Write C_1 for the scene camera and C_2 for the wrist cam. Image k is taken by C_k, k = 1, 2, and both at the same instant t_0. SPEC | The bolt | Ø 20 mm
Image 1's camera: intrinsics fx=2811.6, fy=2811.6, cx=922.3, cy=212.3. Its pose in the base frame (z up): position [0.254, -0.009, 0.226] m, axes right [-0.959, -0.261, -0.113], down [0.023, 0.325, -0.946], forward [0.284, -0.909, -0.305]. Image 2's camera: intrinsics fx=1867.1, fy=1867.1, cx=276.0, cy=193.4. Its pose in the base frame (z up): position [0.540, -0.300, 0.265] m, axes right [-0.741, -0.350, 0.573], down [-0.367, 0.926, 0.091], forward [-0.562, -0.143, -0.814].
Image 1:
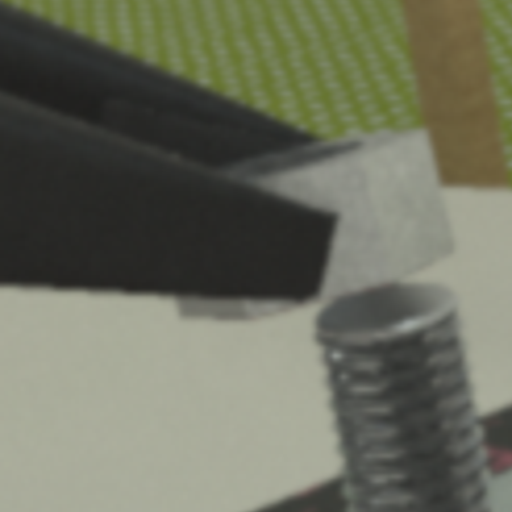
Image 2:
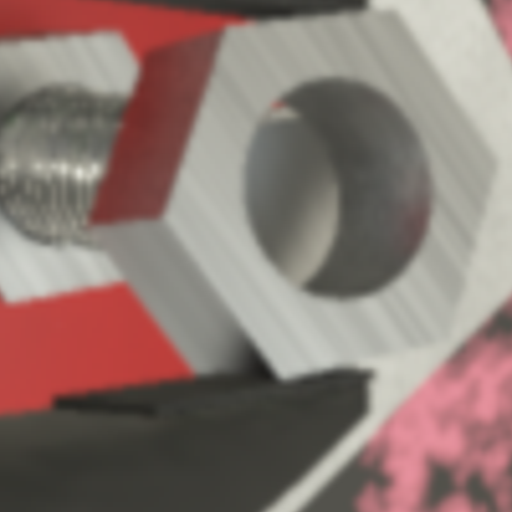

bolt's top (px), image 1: (385, 305)
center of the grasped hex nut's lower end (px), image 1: (319, 285)
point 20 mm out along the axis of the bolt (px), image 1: (359, 162)
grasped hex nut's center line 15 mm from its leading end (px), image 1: (291, 176)
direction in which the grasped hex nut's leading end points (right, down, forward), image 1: [0.21, 0.96, 0.16]
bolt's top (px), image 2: (293, 203)
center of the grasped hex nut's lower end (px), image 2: (250, 199)
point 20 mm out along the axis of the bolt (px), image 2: (414, 222)
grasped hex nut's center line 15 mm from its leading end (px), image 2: (329, 189)
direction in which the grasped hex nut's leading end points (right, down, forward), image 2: [-0.50, 0.06, 0.86]
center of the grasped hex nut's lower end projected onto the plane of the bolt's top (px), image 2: (229, 196)
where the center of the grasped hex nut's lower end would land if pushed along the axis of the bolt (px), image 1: (325, 312)
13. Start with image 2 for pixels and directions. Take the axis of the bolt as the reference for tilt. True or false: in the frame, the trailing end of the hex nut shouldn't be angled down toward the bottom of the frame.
False
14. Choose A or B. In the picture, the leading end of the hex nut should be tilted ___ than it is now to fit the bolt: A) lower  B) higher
B
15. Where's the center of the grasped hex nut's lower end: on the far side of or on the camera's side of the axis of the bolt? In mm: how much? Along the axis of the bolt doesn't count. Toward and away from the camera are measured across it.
camera's side, 8.1 mm
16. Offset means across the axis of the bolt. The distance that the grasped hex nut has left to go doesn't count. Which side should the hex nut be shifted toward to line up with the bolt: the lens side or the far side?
the far side
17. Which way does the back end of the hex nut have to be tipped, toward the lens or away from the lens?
Away from the lens
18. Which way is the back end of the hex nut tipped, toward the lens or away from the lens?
Toward the lens
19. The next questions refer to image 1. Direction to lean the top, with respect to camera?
Toward the camera.
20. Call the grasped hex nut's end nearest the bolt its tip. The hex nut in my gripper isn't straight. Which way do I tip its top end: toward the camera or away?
Toward the camera.
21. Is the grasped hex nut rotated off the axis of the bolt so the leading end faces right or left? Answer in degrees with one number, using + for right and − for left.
4
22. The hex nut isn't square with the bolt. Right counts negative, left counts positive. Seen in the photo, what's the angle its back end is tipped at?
4°
